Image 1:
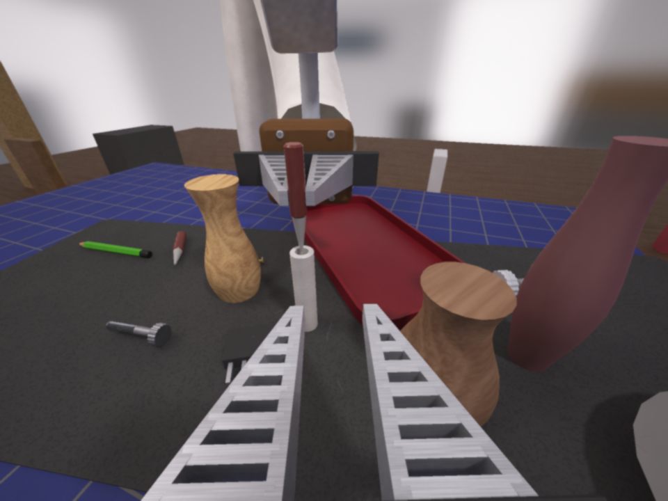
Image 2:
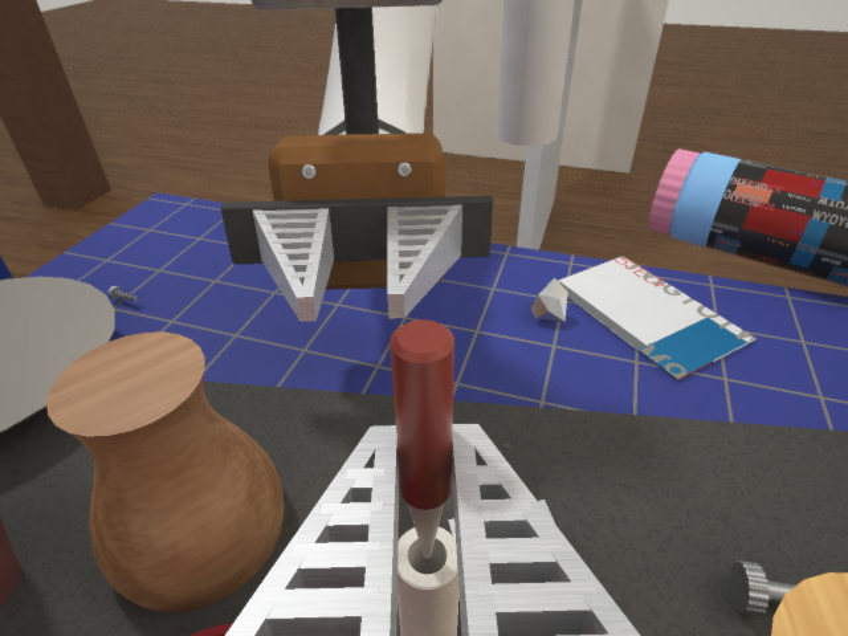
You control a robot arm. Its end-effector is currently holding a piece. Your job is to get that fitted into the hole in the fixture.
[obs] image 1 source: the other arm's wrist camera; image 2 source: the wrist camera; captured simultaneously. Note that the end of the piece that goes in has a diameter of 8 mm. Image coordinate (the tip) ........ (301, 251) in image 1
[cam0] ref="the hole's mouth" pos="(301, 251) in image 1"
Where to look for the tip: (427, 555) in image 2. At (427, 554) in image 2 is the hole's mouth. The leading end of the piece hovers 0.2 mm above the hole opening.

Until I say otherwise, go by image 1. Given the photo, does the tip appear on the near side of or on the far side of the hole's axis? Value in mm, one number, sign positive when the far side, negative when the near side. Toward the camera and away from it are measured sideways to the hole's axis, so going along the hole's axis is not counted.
0.2

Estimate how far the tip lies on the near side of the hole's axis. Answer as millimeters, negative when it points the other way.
-0.2

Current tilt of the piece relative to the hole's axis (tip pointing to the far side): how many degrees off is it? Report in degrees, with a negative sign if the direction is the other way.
0

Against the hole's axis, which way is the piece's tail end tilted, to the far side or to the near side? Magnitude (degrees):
0 degrees
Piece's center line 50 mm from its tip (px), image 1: (295, 167)
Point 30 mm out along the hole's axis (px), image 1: (297, 204)
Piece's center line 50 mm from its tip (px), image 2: (423, 390)
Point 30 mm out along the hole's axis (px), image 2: (425, 468)
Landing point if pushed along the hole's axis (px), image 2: (427, 555)
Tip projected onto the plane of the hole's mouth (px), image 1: (301, 251)
